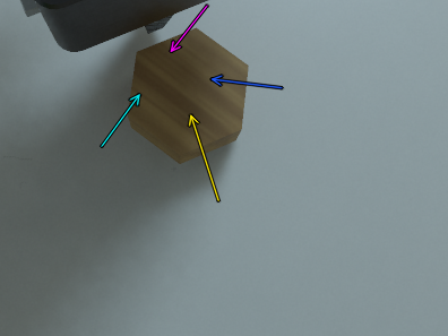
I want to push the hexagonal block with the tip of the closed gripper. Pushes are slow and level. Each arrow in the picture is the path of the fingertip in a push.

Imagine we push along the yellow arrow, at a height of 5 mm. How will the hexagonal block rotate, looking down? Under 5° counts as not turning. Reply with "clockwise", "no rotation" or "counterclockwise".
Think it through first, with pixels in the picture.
The push goes from [218, 200] to [191, 115].
In the picture, it goes mostly up.
The center of mass is at [187, 97]. Projected to the push's height, it's at [187, 102].
The push's line passes through the center of mass.
Pushing up, through the center of mass, slides it with almost no turn.
Answer: no rotation
